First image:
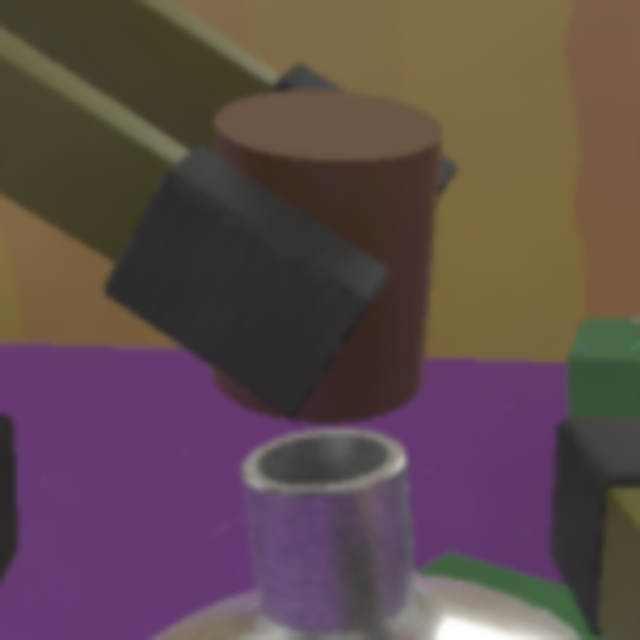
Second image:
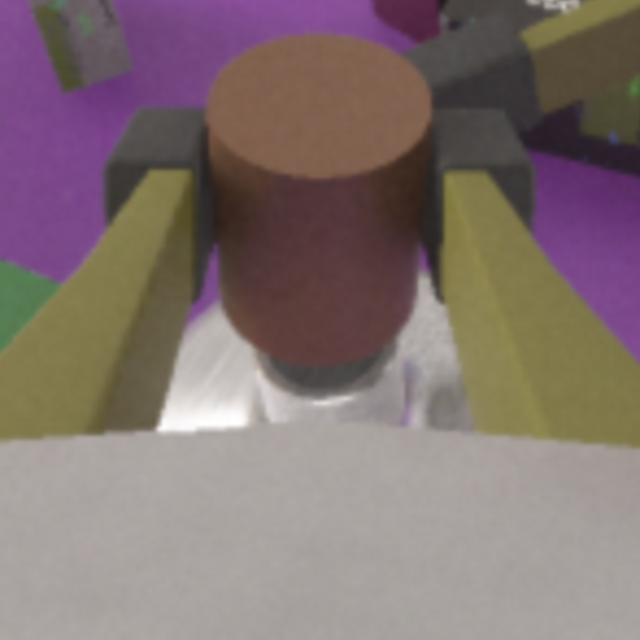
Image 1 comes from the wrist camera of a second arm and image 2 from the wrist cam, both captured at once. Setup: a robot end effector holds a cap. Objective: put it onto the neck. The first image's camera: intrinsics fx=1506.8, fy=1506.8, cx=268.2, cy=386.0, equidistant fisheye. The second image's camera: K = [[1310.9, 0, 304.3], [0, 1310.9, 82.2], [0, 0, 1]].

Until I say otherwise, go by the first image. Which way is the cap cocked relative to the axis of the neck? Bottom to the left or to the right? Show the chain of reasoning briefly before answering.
Bottom at (316, 374)
20 mm back along its center line: (325, 202)
If it were straight, that would be at (298, 195)
The difference has a component of 25.6 px to the right
At about 9.61 px/mm, that's 25.6 / 9.61 = 2.7 mm
Its rear end leans asin(2.7 / 20) = 8° that way, so its bottom points to the left
So: left
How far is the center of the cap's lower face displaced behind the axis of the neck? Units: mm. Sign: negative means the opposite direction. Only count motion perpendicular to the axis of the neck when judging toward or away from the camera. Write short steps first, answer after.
The first image: bottom at (316, 374), neck at (322, 459)
The second image: bottom at (317, 288), neck at (324, 334)
Let g be the gap along the axis, d the offset away from the first image's camera, and s the offset to the right in the first image
s ≈ 0.3 mm
In the first image it looks 9.2 mm out along the axis: 0.93 g + 0.38 d = 9.2
In the second image it looks 0.2 mm across the axis (right is positive): -0.98 d - 0.18 s = 0.2
Solving: g = 10.0 mm, d = -0.3 mm
So: -0.3
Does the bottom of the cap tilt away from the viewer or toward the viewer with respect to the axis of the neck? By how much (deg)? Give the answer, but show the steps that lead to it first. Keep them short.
If it were straight, the cap would be seen about 71° from end-on
It's seen about 63° from end-on
Its rear end leans 71 - 63 = 8° toward the viewer, so its bottom points away from the viewer
So: 8° away
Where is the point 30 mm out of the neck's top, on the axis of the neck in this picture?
(296, 195)
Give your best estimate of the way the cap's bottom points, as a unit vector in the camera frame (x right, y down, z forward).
[-0.03, 0.88, 0.46]
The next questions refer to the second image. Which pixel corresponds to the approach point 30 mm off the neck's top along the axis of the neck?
(299, 189)
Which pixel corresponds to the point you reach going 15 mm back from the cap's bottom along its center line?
(318, 195)
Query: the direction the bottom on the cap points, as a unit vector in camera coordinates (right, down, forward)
[0.00, 0.78, 0.63]
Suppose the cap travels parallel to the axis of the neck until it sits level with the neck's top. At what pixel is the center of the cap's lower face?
(325, 332)
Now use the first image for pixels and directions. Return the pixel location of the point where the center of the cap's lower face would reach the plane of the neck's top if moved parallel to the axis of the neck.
(325, 459)
